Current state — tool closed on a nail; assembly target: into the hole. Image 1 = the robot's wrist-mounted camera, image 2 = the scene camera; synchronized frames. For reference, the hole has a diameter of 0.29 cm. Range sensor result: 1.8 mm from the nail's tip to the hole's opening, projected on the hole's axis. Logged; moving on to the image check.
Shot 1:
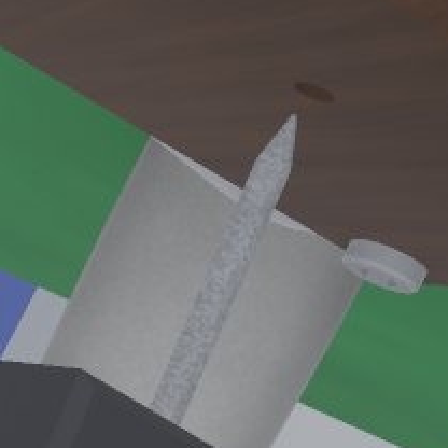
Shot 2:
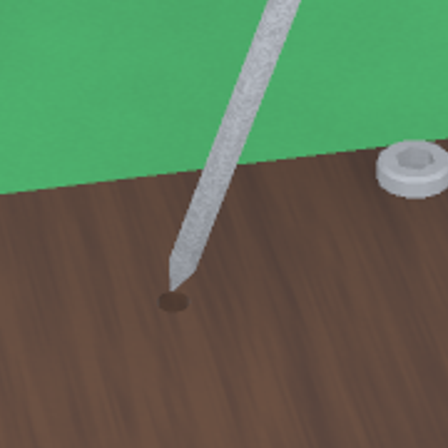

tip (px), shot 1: (294, 115)
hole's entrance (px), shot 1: (314, 92)
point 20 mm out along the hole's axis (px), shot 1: (176, 359)
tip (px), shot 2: (172, 289)
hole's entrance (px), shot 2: (173, 301)
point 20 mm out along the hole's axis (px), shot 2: (171, 109)
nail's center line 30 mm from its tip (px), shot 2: (263, 53)
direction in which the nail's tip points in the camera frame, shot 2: [-0.12, 0.61, 0.78]
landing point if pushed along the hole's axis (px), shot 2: (172, 306)
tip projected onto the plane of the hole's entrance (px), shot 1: (307, 91)

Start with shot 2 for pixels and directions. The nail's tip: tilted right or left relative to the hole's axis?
left

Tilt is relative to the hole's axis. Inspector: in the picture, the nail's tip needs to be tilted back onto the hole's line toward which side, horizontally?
Right

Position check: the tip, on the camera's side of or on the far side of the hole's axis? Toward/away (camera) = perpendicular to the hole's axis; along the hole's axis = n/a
camera's side

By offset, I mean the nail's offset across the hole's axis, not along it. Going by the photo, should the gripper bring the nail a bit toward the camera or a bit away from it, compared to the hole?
A bit away from the camera, 0.6 mm.

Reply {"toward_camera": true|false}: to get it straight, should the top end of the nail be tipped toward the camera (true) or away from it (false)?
{"toward_camera": false}

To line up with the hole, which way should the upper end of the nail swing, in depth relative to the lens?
Away from the lens
